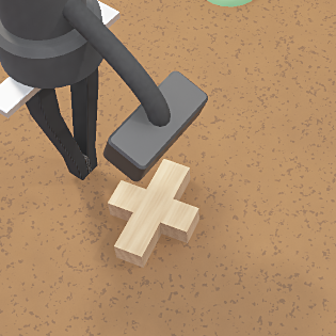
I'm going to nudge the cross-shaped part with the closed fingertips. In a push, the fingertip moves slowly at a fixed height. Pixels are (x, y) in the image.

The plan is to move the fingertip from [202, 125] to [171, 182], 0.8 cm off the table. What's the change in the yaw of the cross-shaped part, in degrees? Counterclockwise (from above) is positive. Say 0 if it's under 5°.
0
